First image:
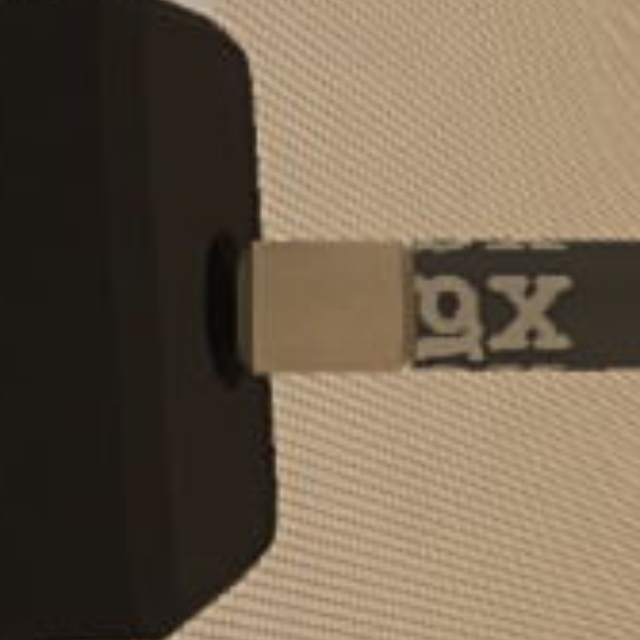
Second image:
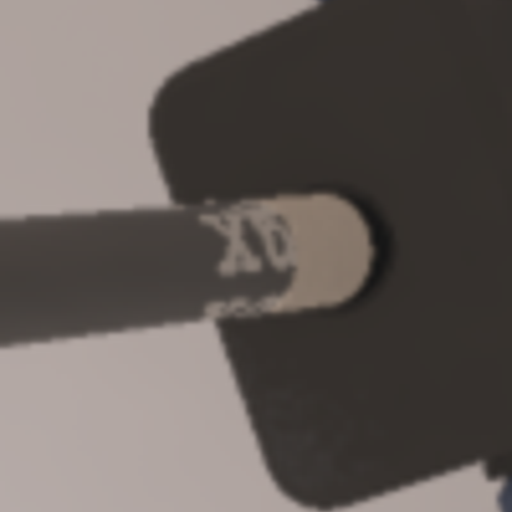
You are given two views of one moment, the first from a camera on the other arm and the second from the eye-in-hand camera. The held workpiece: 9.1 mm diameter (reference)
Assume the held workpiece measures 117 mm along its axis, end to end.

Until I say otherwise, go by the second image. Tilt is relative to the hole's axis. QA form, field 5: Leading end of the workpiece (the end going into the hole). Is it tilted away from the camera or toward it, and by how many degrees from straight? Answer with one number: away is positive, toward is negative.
-13°
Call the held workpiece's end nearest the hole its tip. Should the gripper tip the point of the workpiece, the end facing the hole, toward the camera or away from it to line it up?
Away from it
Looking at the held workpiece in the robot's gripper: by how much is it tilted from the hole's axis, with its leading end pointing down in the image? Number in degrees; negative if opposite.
0
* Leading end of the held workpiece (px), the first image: [239, 307]
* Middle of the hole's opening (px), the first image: [227, 309]
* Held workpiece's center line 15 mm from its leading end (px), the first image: [460, 306]
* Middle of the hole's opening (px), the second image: [332, 248]
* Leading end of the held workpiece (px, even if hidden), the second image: [329, 249]
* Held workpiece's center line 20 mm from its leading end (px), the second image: [187, 263]
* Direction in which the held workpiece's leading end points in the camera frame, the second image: [0.66, -0.07, 0.74]
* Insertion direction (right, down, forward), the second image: [0.49, -0.05, 0.87]
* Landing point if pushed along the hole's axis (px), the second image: [333, 248]
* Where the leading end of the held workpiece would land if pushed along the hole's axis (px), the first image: [226, 308]
